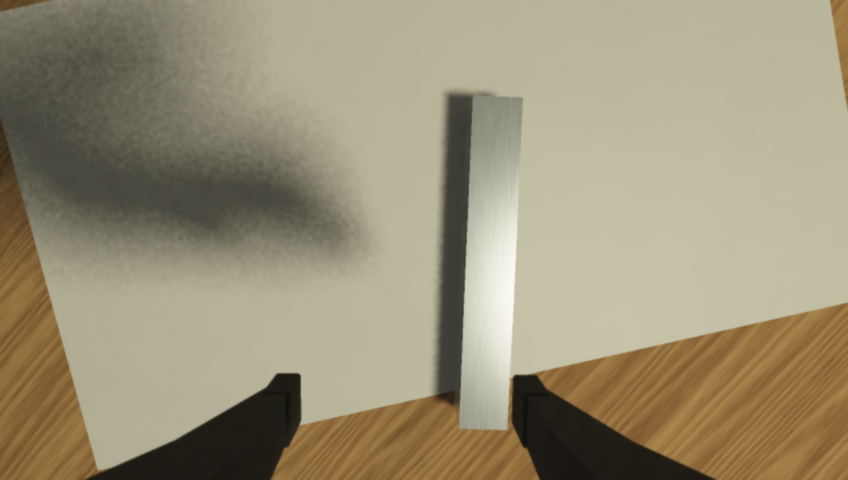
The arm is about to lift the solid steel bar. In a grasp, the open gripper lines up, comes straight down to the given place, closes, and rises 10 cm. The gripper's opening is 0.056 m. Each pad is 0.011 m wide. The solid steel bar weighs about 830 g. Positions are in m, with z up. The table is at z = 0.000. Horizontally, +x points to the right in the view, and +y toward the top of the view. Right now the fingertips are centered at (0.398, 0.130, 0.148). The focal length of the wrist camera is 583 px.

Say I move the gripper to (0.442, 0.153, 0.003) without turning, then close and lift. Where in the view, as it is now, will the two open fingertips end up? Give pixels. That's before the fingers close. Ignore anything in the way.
(439, 255) and (548, 257)

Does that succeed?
Yes.
